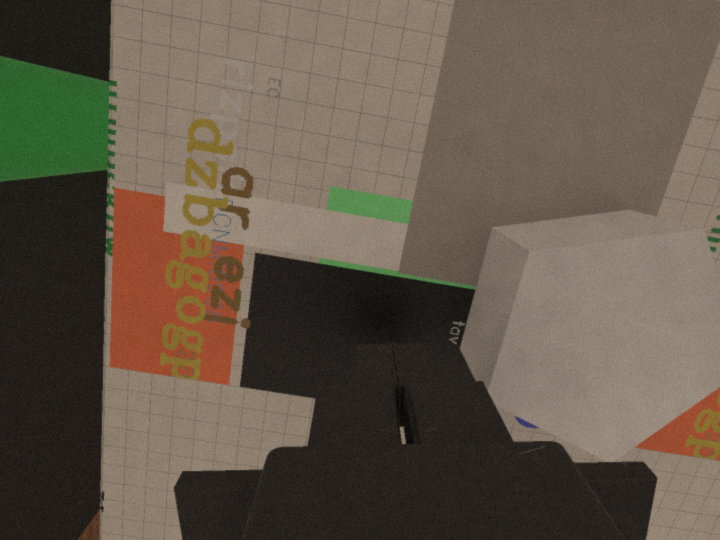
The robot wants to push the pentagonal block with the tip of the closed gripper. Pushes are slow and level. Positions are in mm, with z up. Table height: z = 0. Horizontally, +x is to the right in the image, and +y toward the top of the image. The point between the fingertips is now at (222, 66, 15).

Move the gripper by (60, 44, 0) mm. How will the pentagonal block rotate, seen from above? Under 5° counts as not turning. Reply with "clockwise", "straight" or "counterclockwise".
clockwise

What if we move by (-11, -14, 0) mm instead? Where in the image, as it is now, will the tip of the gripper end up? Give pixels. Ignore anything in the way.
(361, 392)

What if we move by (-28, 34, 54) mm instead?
(289, 333)
